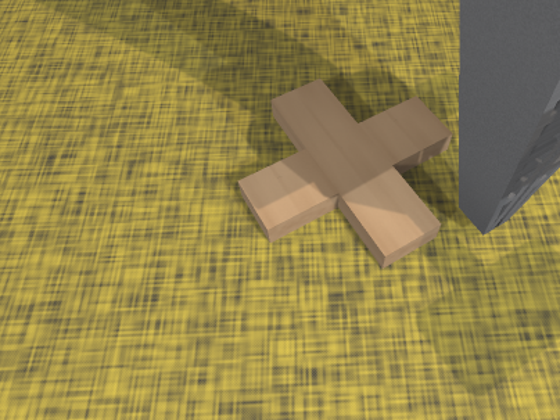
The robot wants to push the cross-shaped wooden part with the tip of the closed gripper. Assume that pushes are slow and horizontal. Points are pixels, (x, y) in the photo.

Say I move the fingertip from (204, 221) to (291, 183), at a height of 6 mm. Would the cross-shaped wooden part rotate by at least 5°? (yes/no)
no
